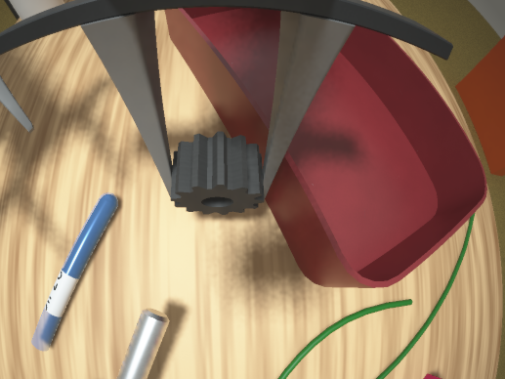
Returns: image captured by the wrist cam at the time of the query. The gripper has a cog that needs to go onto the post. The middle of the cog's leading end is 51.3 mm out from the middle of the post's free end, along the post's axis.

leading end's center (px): (217, 202)
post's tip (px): (157, 312)
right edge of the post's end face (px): (167, 316)
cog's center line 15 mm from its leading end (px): (217, 168)
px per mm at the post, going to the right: 2.4
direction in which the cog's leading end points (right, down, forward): [0.00, 0.98, -0.22]
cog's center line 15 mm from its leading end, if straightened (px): (230, 170)
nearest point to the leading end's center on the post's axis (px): (202, 202)
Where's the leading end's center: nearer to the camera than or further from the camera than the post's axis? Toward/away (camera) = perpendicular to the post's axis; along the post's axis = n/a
nearer
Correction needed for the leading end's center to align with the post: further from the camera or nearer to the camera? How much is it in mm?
8.6 mm further
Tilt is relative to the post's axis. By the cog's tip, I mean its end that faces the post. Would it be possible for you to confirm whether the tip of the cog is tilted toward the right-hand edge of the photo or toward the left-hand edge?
It is tilted toward the right-hand edge.
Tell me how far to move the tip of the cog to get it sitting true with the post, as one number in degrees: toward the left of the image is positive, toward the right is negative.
21°
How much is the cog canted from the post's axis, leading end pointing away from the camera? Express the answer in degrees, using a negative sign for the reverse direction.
-4
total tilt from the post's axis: 22°
